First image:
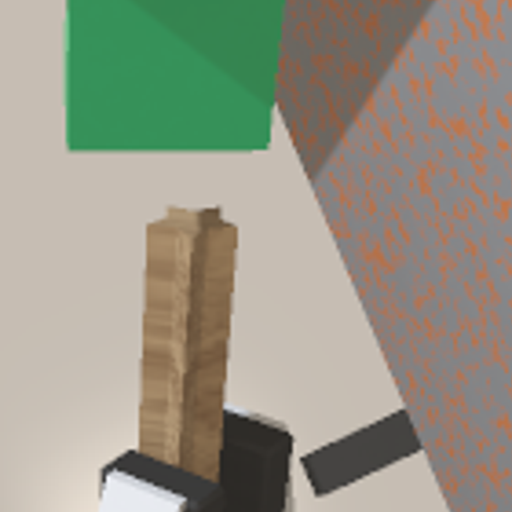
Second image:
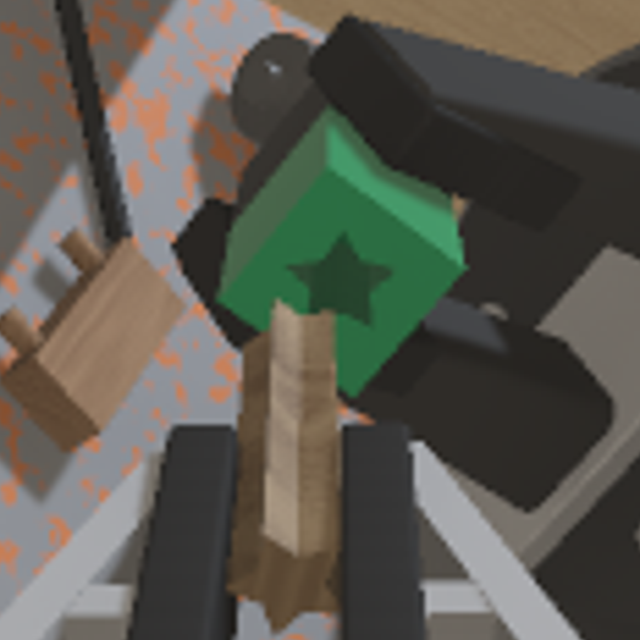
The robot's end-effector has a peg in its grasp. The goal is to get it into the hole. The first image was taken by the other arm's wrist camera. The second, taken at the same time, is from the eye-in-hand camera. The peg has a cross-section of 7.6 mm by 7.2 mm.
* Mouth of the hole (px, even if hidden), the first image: (161, 117)
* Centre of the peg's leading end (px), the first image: (193, 220)
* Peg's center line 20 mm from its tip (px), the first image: (179, 436)
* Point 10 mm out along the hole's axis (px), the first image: (154, 242)
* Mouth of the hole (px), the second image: (341, 284)
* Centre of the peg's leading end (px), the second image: (294, 340)
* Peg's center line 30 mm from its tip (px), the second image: (290, 535)
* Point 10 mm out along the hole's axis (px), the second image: (341, 330)
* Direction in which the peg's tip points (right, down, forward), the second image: [0.01, -0.49, 0.87]
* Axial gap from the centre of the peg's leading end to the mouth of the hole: 0.0090 m
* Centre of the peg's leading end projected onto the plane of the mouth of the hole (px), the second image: (297, 299)
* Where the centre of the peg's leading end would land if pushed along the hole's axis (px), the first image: (201, 107)
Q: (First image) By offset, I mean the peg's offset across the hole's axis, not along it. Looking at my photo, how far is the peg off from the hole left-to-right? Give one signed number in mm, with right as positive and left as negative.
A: +3.1 mm
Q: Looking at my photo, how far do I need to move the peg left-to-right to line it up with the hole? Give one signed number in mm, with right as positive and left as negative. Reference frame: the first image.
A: -3.1 mm
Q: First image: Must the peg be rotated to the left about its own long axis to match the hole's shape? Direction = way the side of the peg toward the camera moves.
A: No
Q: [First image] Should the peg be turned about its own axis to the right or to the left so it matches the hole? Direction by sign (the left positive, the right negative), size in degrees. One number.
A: -24
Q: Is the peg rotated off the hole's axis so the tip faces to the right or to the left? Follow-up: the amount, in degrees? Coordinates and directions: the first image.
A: Left, 1°
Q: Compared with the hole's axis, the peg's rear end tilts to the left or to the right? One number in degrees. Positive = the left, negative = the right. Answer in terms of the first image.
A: -1
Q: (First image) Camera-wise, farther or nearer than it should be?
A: Farther
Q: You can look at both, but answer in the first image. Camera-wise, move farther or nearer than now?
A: Nearer
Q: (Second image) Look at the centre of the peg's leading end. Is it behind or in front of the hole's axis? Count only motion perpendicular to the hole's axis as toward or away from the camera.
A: Behind
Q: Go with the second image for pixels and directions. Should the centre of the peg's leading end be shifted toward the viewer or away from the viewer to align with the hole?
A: Toward
